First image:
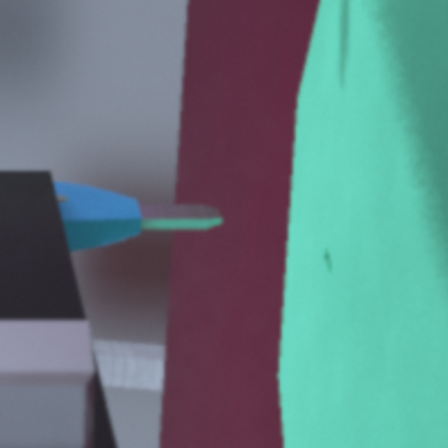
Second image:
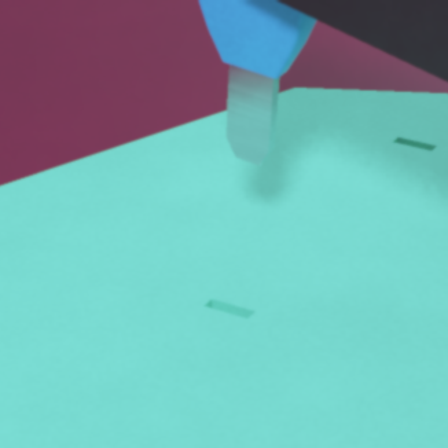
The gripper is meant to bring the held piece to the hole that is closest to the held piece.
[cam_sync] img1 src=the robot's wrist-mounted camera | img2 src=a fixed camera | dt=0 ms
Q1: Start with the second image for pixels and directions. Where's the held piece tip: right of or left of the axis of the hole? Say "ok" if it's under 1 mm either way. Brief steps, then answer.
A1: Leading end at [249, 160], hole at [229, 308]
Gap along the axis ≈ 19.8 mm
Pushed straight in, it lands at [252, 285]
Its miss has a component of 24.1 px right
Scale that way ≈ 7.11 px/mm
Offset = 24.1 / 7.11 = 3.4 mm
=> Right
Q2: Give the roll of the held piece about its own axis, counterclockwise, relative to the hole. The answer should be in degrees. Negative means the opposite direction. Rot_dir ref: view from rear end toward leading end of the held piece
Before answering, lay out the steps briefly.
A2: Across its leading end, its midline runs from [237, 155] to [261, 164]
Matched to the hole, that would run from [237, 155] to [261, 164]
So it's rolled about 0°
=> 0
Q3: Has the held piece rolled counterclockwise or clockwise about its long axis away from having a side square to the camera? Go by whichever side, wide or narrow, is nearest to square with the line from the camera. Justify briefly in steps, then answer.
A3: Across its leading end, its midline runs from [237, 155] to [261, 164]
Square to the camera, that would run from [235, 159] to [263, 160]
So it's rolled about 29° clockwise
=> Clockwise
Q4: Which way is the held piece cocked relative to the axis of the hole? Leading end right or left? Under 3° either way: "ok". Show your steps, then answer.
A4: Leading end at [249, 160]
20 mm back along its center line: [256, 26]
If it were straight, that would be at [245, 21]
The difference has a component of 11.5 px right
At about 7.74 px/mm, that's 11.5 / 7.74 = 1.5 mm
Its rear end leans asin(1.5 / 20) = 4° that way, so its leading end points left
=> Left
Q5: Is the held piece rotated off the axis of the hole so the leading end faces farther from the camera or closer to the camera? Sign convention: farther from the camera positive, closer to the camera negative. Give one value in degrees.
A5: +5
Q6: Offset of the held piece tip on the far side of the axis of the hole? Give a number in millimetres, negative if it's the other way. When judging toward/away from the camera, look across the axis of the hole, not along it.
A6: +6.2
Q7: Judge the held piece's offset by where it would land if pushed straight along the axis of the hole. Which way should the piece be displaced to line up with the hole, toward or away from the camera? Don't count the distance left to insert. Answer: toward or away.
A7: toward
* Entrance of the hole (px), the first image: [328, 261]
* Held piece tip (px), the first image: [219, 216]
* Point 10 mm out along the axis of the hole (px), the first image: [271, 256]
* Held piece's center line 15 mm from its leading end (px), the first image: [135, 216]
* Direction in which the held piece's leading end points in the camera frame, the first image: [1.00, 0.00, 0.00]
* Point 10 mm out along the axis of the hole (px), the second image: [227, 245]
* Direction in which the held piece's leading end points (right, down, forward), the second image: [-0.07, 0.80, 0.60]
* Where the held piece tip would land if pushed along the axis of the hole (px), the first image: [333, 224]
